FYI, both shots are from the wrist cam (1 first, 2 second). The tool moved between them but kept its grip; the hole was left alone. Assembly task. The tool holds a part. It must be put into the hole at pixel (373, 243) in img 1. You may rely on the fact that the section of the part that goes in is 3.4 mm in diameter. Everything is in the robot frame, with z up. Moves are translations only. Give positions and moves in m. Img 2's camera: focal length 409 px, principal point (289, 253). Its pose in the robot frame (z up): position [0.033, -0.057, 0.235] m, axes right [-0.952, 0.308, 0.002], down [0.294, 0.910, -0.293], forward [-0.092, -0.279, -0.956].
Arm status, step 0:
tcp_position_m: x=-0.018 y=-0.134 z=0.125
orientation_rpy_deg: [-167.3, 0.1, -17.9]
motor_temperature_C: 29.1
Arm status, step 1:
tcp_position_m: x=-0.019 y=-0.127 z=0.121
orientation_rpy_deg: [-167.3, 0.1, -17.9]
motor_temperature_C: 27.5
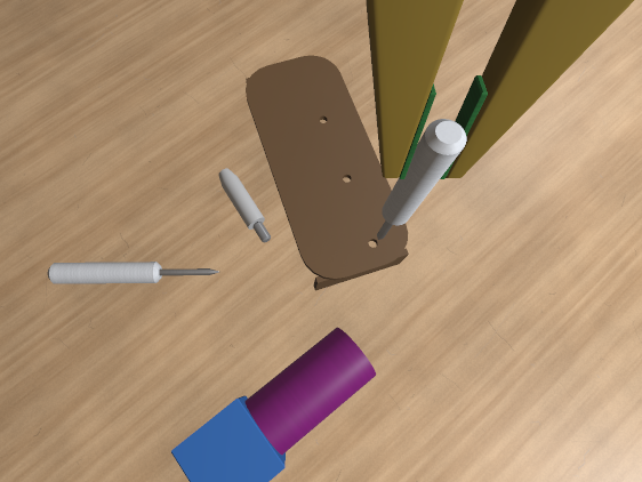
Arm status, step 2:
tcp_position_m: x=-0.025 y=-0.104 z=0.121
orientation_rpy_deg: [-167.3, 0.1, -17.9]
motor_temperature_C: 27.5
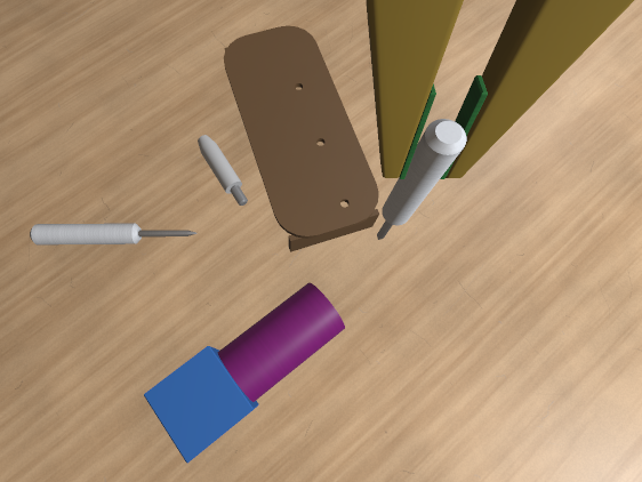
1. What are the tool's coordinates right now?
x=-0.025 y=-0.104 z=0.121

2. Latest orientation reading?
[-167.3, 0.1, -17.9]

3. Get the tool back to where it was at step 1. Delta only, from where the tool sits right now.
x=0.006 y=-0.023 z=0.000
